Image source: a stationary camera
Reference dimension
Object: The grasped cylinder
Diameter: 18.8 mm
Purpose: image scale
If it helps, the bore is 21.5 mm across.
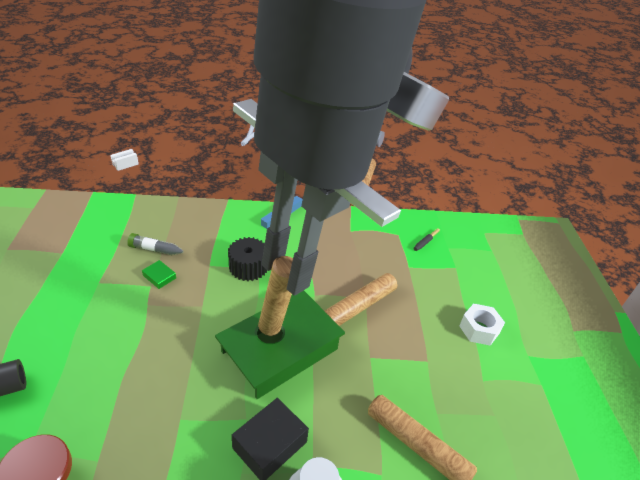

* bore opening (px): [269, 332]
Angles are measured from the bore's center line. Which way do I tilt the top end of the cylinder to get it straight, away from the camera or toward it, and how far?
Away from the camera, 9 degrees
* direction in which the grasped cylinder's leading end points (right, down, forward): [-0.21, 0.62, 0.75]
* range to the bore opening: 42.8 cm
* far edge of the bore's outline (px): [270, 321]
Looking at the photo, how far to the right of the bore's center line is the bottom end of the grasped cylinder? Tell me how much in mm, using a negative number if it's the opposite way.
0
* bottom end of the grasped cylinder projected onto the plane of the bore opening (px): [269, 332]
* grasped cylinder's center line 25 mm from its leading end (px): [273, 310]
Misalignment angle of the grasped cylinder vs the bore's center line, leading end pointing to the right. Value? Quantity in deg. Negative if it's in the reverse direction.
-7
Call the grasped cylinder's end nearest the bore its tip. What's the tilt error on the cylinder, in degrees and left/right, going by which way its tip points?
7° left
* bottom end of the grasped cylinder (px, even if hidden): [269, 326]
